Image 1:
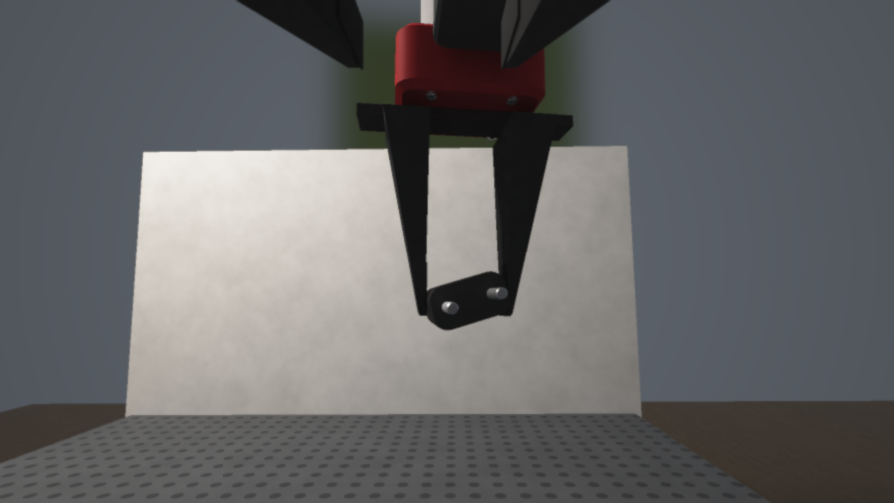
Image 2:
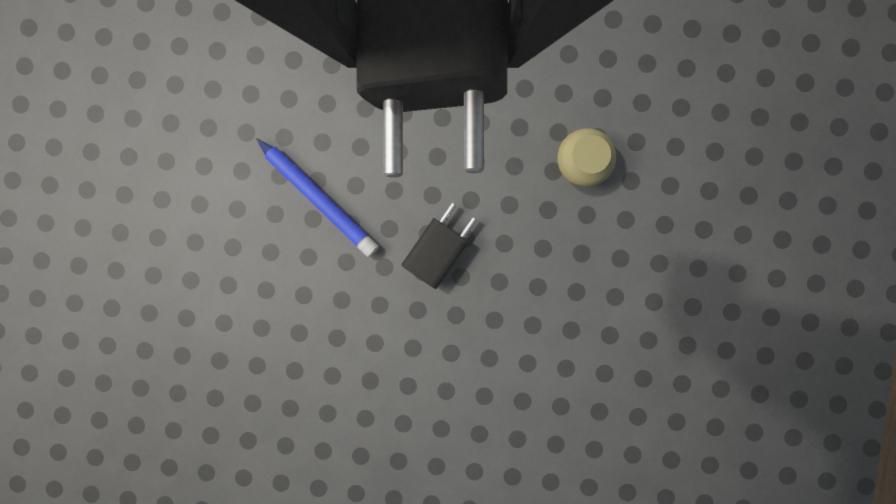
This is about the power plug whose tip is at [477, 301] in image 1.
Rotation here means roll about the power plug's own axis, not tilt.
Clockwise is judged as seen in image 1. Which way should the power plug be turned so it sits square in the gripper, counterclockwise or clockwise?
Clockwise
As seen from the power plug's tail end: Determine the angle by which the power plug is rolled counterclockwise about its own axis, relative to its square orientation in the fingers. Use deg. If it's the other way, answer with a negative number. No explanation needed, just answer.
-17
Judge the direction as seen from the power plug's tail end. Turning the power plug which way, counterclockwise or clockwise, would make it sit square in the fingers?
Counterclockwise
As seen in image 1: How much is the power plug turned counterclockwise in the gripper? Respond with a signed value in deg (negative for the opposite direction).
17
